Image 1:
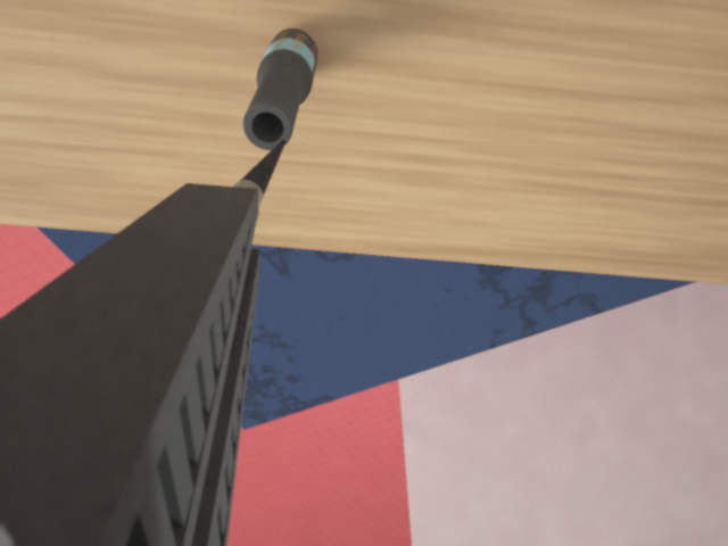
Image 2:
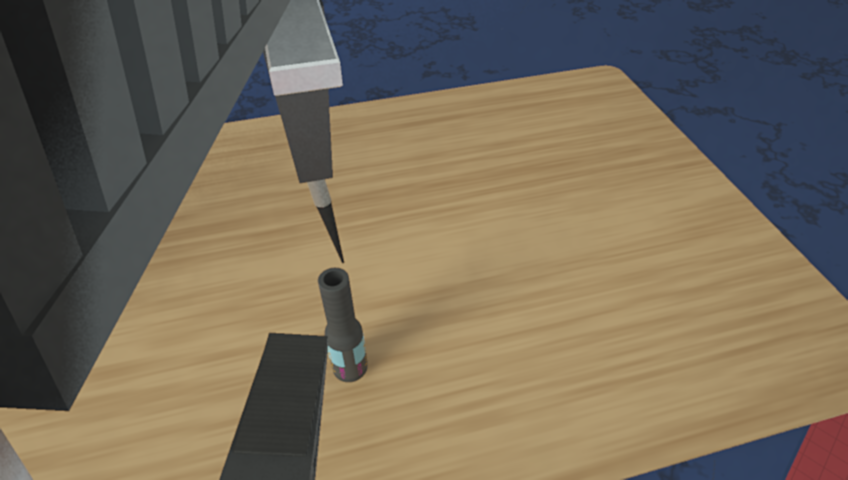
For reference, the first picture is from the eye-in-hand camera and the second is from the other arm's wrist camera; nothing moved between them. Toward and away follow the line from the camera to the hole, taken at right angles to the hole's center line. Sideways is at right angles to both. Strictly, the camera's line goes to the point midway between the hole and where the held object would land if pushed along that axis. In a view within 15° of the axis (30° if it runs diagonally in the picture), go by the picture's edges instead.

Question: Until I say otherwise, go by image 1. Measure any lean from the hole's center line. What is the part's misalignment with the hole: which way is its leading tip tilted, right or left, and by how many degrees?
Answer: Right, 7 degrees

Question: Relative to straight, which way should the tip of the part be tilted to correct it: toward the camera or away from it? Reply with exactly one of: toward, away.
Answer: toward

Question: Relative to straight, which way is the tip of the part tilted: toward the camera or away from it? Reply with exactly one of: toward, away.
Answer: away
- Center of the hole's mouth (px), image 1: (267, 127)
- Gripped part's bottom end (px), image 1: (283, 141)
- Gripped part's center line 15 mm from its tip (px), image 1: (269, 162)
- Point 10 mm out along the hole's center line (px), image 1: (262, 142)
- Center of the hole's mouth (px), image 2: (333, 278)
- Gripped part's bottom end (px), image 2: (343, 262)
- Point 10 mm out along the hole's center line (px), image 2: (330, 263)
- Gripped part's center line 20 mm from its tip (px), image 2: (331, 228)
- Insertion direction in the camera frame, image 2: [0.00, 0.69, 0.73]
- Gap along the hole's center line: 0.87 cm
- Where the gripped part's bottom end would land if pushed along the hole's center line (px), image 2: (345, 275)
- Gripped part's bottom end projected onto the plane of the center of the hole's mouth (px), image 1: (287, 128)
